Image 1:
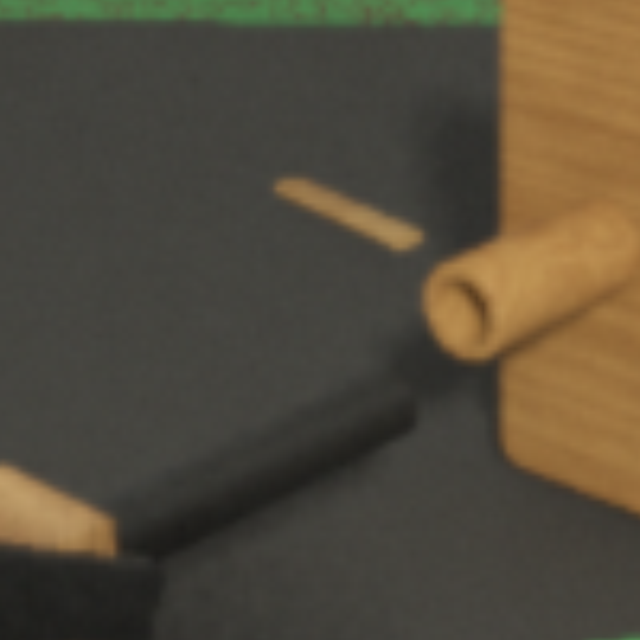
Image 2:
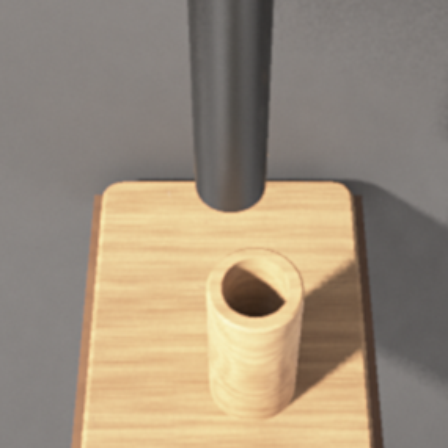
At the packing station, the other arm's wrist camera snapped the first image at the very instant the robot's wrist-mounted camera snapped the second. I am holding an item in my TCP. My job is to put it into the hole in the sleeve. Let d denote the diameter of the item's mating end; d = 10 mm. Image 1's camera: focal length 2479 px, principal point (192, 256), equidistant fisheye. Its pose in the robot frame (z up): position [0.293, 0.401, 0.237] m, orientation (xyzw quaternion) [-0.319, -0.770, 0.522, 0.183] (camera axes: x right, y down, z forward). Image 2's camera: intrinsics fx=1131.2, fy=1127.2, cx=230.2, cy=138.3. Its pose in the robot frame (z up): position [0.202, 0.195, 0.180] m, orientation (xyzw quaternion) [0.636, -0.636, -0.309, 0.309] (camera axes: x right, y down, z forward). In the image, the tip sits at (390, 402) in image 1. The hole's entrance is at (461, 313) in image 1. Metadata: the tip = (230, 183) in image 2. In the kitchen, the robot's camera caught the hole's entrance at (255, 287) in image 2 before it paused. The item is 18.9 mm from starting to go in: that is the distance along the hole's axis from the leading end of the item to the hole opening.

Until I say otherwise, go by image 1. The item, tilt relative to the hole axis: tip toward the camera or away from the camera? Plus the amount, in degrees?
0°
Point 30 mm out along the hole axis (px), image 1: (313, 384)
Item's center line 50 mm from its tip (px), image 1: (115, 538)
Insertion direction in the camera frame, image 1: [0.73, -0.30, 0.61]
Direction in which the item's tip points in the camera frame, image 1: [0.73, -0.30, 0.61]
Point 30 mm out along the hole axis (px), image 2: (259, 169)
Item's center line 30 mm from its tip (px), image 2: (230, 37)
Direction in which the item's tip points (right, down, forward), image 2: [0.00, 0.62, 0.79]
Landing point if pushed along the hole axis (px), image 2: (230, 255)
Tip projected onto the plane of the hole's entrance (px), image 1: (481, 356)
